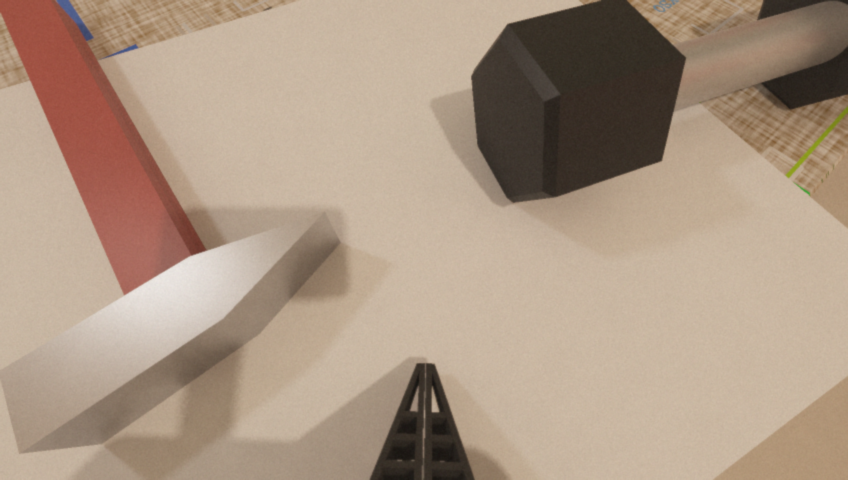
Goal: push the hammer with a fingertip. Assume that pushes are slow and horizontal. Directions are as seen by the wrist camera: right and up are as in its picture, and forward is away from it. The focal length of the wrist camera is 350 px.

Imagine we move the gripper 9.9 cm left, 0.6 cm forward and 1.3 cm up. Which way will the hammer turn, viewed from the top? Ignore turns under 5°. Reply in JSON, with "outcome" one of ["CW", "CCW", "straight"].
{"outcome": "CW"}
